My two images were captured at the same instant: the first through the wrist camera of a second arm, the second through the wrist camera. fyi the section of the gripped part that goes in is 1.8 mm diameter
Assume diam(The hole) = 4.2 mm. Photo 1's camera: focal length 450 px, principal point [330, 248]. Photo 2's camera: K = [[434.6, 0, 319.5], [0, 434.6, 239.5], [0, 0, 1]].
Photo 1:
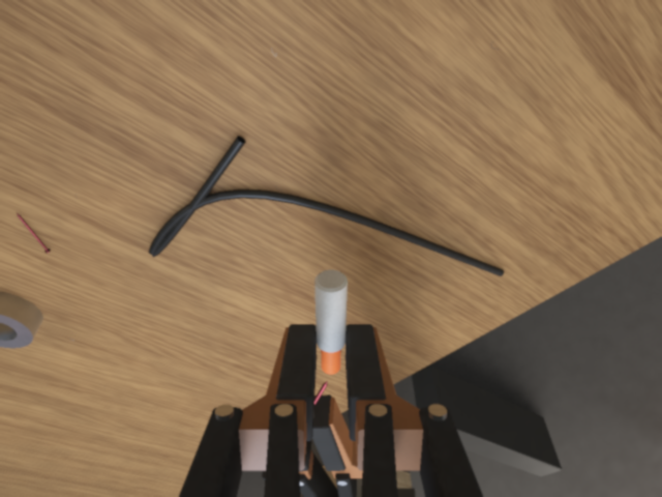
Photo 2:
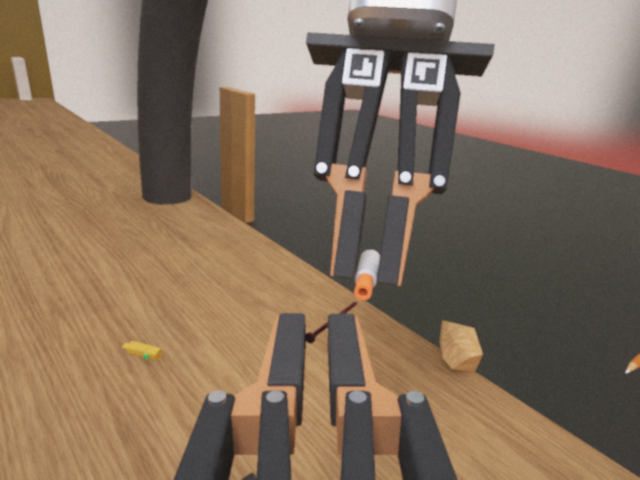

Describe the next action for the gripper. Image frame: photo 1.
Swing the gripped part's rear end 20 deg right, pivoting on its tip. Move the gripped part 1.4 mm right. Then slide it straight in.
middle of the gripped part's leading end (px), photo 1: [327, 381]
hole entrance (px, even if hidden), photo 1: [330, 365]
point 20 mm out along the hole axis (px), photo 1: [330, 395]
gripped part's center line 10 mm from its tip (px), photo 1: [318, 394]
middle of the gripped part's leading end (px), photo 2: [357, 302]
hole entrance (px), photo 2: [362, 292]
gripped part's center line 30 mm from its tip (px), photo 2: [320, 329]
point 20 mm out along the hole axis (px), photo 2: [358, 312]
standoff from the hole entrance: 10.1 mm
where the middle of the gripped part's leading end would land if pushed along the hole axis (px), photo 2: [359, 292]
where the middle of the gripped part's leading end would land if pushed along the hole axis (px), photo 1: [327, 365]

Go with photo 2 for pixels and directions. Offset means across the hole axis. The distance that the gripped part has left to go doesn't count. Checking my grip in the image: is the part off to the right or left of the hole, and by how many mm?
Left, 1.4 mm

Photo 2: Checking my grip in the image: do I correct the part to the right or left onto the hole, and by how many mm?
Right, 1.4 mm
